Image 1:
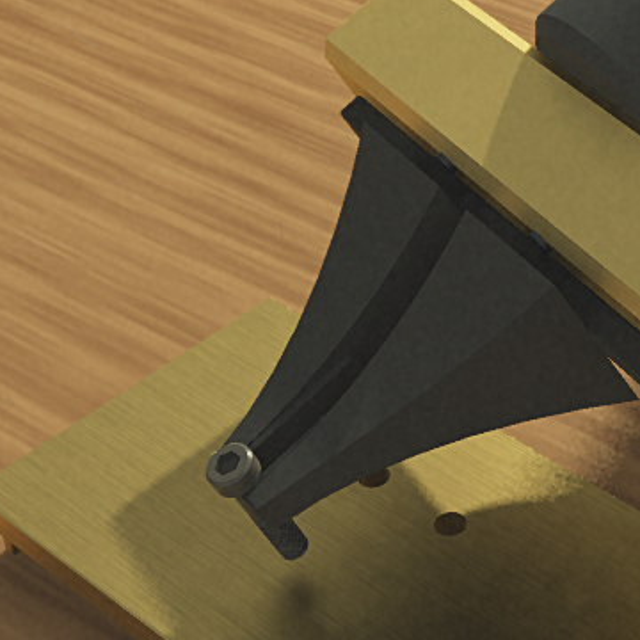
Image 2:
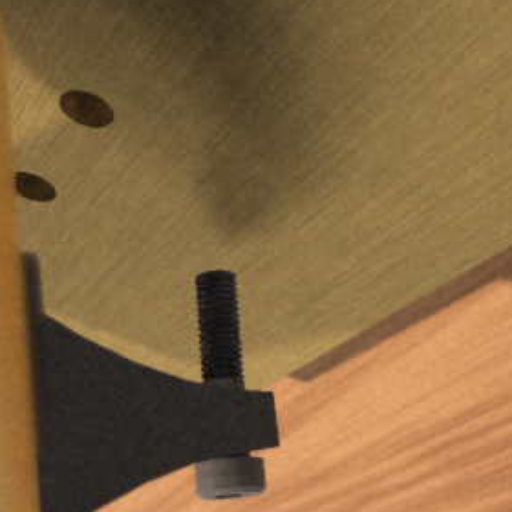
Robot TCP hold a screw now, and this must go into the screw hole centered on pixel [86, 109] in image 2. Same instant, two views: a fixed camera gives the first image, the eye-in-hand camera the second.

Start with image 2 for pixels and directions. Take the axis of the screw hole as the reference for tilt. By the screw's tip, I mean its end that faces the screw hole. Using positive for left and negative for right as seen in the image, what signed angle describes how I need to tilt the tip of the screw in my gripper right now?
-18°

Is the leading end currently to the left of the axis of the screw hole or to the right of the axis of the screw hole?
right

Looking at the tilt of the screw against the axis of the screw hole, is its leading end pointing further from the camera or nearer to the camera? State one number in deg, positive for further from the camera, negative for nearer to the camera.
-9

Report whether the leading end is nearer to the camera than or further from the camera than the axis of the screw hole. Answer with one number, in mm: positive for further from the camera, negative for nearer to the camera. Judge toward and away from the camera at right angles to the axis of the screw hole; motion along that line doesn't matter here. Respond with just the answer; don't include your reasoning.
22
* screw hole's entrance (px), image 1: (450, 523)
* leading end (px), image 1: (294, 547)
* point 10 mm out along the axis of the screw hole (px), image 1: (446, 487)
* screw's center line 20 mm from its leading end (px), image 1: (251, 493)
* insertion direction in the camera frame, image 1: [0.02, 0.84, 0.54]
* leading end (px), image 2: (215, 276)
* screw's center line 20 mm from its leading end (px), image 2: (225, 416)
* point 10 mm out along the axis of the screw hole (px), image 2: (62, 175)
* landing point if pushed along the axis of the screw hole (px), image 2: (222, 247)
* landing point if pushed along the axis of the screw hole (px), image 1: (297, 565)

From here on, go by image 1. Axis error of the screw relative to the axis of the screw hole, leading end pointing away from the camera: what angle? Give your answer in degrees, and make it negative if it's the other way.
10

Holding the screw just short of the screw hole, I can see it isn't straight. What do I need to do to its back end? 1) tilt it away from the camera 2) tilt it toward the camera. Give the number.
1
